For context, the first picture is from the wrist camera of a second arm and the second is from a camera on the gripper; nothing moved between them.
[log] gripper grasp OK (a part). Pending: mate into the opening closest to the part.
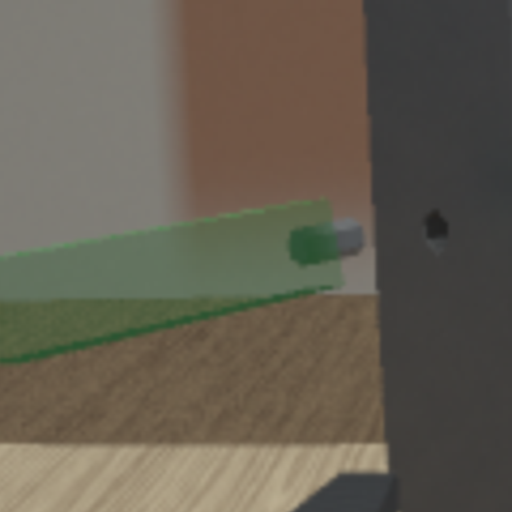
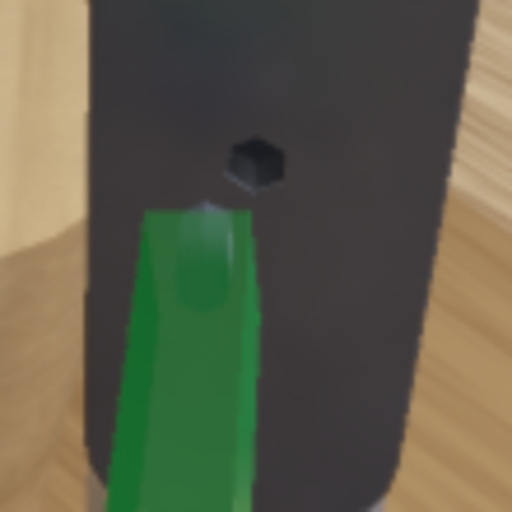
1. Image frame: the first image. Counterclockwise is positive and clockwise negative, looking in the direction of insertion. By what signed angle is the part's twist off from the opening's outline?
+8°
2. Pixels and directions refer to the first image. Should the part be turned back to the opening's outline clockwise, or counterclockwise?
clockwise
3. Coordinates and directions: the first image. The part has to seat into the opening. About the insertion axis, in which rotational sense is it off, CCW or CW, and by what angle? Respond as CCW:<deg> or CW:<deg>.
CCW:8
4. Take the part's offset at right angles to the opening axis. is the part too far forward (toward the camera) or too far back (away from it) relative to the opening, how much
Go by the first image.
too far back, 3.3 mm
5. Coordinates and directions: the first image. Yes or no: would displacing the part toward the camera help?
Yes
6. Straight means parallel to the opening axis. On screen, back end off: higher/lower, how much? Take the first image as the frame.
Lower, 3°
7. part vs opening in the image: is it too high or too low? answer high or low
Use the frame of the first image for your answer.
high
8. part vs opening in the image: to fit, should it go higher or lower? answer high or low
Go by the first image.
low
